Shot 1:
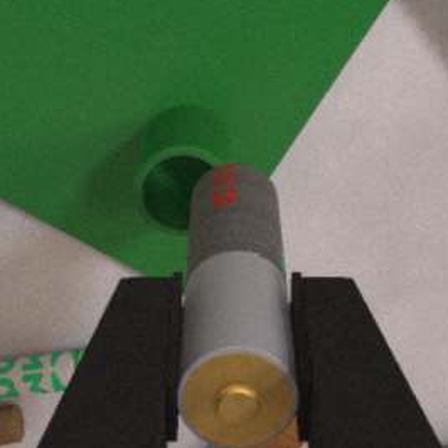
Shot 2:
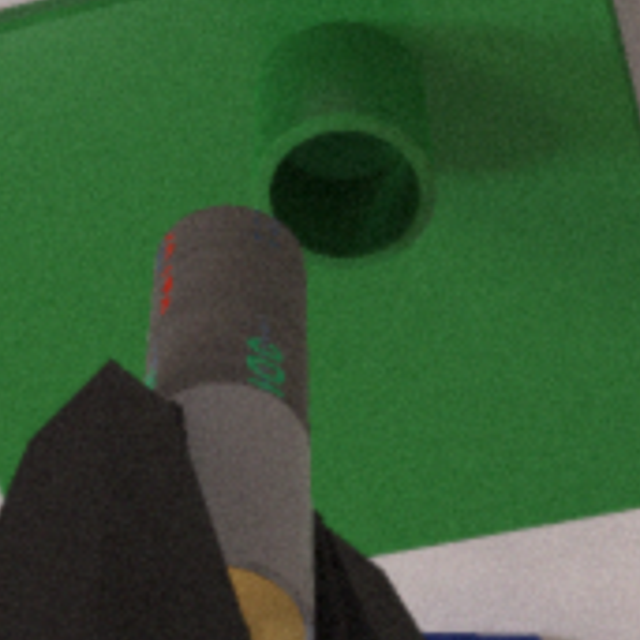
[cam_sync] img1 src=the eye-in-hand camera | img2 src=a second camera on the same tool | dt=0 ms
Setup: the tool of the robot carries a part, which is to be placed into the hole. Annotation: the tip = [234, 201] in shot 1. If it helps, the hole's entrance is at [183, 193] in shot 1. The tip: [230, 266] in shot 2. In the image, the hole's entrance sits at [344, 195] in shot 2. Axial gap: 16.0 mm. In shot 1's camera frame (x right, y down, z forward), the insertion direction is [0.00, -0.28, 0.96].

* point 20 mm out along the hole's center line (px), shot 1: [178, 248]
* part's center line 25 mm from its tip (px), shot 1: [236, 283]
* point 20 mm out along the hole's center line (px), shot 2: [349, 307]
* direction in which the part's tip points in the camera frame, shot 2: [0.11, -0.44, 0.89]
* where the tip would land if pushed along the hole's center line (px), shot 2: [233, 180]
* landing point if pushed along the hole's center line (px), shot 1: [234, 160]

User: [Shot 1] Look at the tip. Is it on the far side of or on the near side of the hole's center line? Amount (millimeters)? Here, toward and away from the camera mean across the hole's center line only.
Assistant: 7 mm to the near side

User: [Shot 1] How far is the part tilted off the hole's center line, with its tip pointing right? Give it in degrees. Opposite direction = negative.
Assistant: 0

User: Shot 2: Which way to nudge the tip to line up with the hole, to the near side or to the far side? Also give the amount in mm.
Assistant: 2 mm to the far side

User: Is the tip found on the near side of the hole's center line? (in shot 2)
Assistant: yes
